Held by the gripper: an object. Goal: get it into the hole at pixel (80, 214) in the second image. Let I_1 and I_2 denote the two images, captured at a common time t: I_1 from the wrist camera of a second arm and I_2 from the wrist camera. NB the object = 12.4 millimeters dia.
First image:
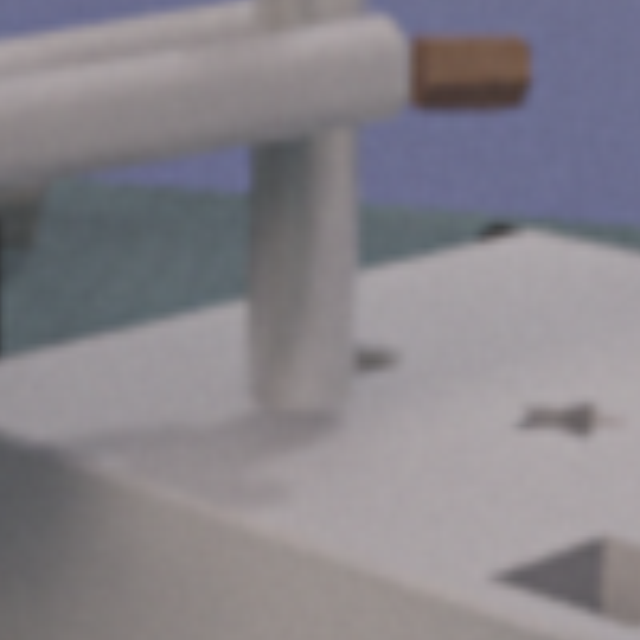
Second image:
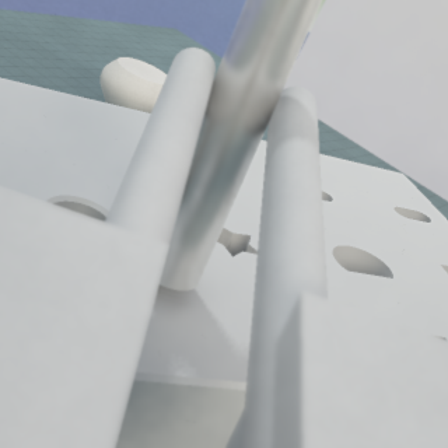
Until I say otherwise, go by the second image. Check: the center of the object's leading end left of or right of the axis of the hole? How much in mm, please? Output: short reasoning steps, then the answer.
Leading end at (169, 271), hole at (80, 214)
Gap along the axis ≈ 2.9 mm
Pushed straight in, it lands at (165, 283)
Its miss has a component of 103.2 px right
Scale that way ≈ 4.87 px/mm
Offset = 103.2 / 4.87 = 21.2 mm
Answer: Right, 21.2 mm
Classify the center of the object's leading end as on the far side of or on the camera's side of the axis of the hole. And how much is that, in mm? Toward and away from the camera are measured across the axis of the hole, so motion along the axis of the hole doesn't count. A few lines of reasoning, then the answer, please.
The second image: leading end at (169, 271), hole at (80, 214)
The first image: leading end at (298, 393), hole at (342, 356)
Let g be the gap along the axis, d the offset away from the second image's camera, and s the offset to the right in the second image
s ≈ 21.2 mm
In the second image it looks -5.4 mm out along the axis: 0.89 g + 0.46 d - 0.03 s = -5.4
In the first image it looks -5.0 mm across the axis (right is positive): 0.9 d + 0.44 s = -5.0
Solving: g = 2.9 mm, d = -15.9 mm
Answer: Camera's side, 15.9 mm
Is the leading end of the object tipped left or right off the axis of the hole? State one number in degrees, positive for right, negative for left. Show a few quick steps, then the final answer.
Leading end at (169, 271)
50 mm back along its center line: (265, 43)
If it were straight, that would be at (261, 42)
The difference has a component of 4.8 px right
At about 5.53 px/mm, that's 4.8 / 5.53 = 0.9 mm
Its tail end leans asin(0.9 / 50) = 1° that way, so its leading end points left
Answer: -1
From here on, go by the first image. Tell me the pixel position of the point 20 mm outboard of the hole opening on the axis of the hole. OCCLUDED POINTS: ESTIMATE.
(345, 197)
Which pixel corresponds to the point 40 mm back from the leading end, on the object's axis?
(308, 40)
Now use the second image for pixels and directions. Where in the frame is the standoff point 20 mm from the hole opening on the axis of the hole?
(109, 132)
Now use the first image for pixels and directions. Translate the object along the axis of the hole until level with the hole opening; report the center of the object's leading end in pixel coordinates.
(298, 417)
